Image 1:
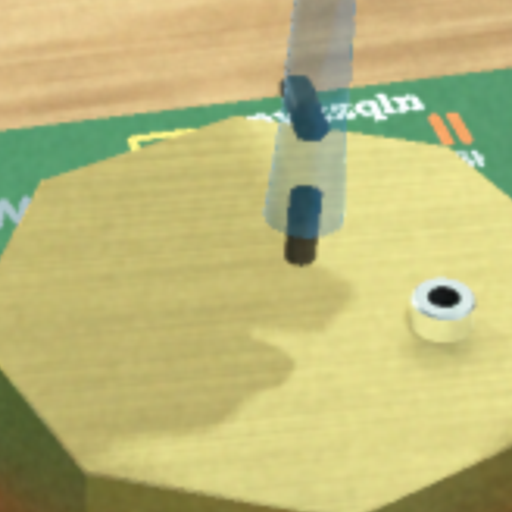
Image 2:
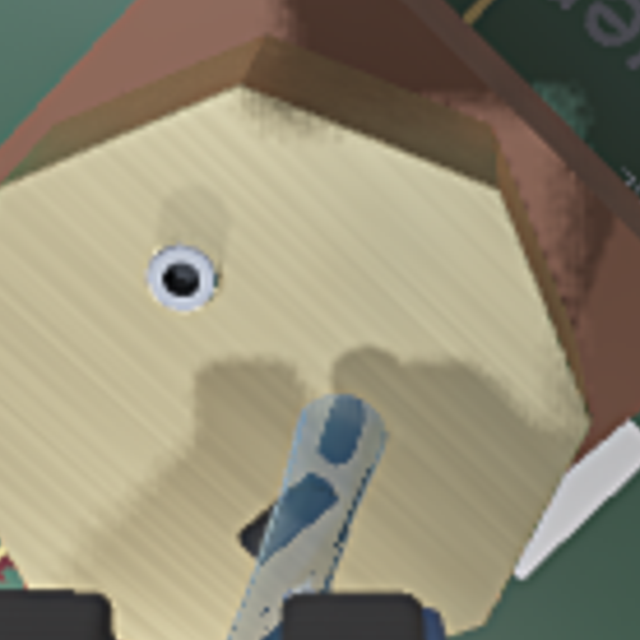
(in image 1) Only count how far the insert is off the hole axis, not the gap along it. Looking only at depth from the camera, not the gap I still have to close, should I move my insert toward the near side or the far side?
Toward the far side.
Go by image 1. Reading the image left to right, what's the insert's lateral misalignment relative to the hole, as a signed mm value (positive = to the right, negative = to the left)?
-18 mm
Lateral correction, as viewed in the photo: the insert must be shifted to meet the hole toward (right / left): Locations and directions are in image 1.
Right
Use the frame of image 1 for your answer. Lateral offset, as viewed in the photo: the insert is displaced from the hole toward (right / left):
Left
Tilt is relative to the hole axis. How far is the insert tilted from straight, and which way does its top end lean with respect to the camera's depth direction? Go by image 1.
5 degrees, top end away from the camera
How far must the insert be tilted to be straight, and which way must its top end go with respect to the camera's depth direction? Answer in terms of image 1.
5 degrees, top end toward the camera
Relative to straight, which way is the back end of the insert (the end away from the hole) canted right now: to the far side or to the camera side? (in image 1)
Far side
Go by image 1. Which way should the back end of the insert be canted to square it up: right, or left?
It should be canted left.
